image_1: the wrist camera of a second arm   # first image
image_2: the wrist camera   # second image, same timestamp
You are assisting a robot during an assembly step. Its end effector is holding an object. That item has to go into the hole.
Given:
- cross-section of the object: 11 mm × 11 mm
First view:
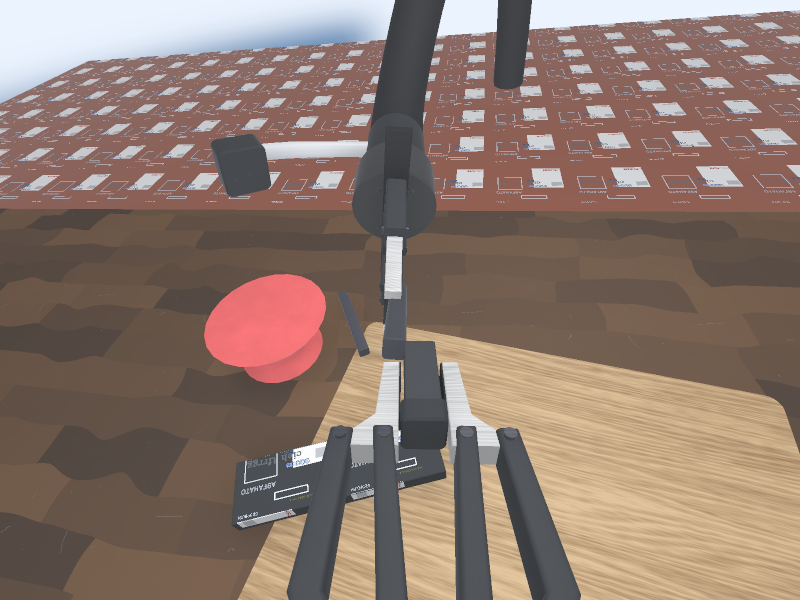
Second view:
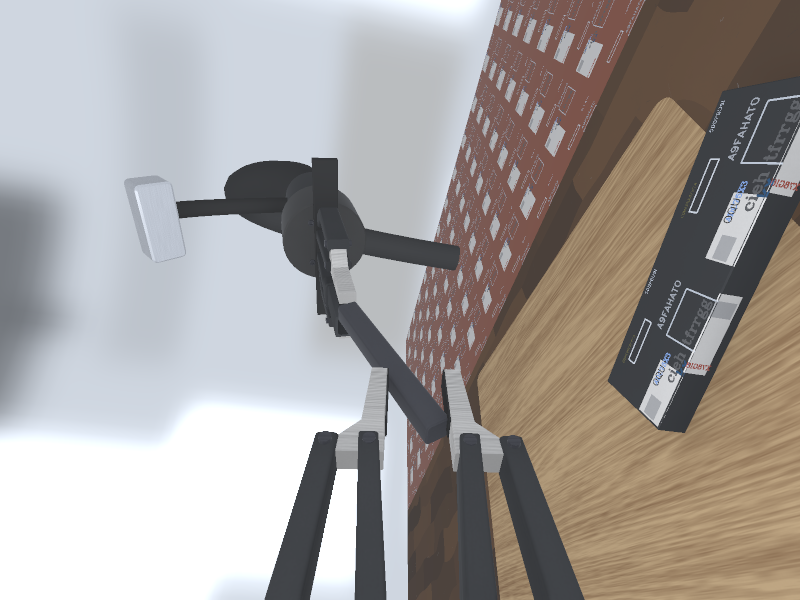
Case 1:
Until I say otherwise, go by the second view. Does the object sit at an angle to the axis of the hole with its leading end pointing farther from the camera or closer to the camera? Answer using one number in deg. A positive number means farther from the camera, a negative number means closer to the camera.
-5

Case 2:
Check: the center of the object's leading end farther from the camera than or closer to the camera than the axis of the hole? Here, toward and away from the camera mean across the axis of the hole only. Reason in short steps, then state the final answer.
The second view: leading end at (347, 311), hole at (347, 326)
The first view: leading end at (394, 349), hole at (419, 353)
Let g be the gap along the axis, d the offset away from the second view's camera, and s the offset to the right in the second view
s ≈ 2.1 mm
In the second view it looks -8.0 mm out along the axis: 0.6 g + 0.8 d - 0.01 s = -8.0
In the first view it looks 2.3 mm out along the axis: 0.64 g - 0.24 d - 0.73 s = 2.3
Solving: g = 1.8 mm, d = -11.3 mm
So: Closer
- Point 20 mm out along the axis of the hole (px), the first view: (417, 327)
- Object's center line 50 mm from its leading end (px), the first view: (396, 311)
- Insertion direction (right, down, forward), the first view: [0.00, 0.53, -0.85]
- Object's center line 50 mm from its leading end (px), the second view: (390, 368)
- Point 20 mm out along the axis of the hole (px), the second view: (353, 347)
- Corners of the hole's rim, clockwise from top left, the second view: (337, 318), (357, 317), (357, 333), (337, 335)
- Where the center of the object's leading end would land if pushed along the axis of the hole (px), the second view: (346, 309)
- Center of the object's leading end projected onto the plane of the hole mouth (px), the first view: (393, 351)

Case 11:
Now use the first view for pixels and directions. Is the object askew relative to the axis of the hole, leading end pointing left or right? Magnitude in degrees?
Left, 1°
